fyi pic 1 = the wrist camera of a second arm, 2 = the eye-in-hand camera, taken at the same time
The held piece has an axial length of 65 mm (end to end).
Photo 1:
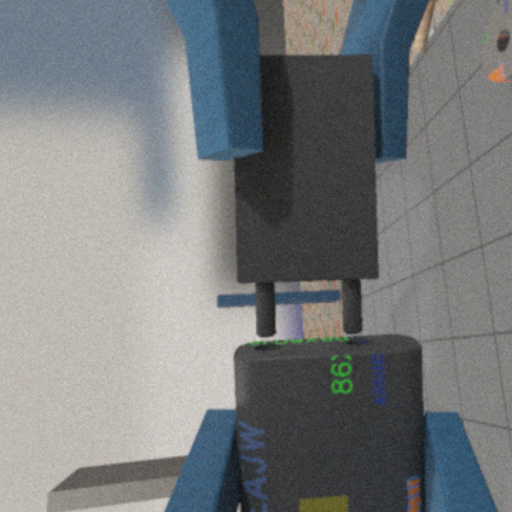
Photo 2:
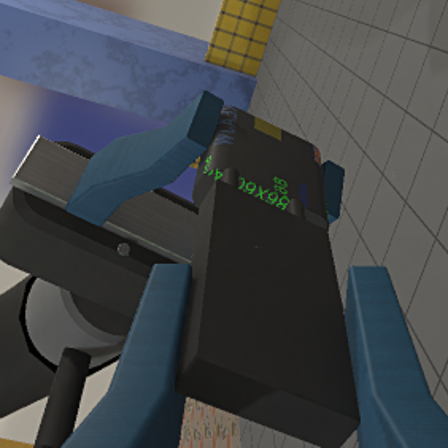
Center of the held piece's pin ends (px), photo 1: (309, 334)
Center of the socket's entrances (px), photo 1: (314, 345)
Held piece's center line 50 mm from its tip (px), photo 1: (303, 122)
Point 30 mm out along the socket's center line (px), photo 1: (309, 208)
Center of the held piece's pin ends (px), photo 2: (263, 189)
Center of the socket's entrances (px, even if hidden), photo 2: (253, 206)
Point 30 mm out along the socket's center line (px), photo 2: (248, 288)
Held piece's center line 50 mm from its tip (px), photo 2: (267, 336)
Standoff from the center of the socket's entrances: 0.7 mm
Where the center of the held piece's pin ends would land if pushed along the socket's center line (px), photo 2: (263, 187)
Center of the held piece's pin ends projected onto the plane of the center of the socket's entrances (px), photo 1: (309, 337)
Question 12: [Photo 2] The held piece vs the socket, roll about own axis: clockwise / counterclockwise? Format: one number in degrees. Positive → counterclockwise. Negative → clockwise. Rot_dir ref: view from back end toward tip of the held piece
-1
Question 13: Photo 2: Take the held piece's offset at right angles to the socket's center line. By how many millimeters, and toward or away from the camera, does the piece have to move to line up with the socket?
6.7 mm away from the camera.
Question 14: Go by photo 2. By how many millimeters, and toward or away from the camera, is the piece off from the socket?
6.7 mm toward the camera.
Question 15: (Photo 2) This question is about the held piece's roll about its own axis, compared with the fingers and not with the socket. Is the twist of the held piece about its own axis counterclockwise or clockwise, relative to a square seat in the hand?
Clockwise
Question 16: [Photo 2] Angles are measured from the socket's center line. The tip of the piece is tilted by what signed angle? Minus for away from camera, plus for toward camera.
-3°
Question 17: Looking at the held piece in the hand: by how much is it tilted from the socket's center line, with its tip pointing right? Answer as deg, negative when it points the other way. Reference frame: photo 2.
-2
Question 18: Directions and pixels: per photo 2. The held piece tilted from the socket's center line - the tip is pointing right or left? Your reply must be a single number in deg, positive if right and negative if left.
-2
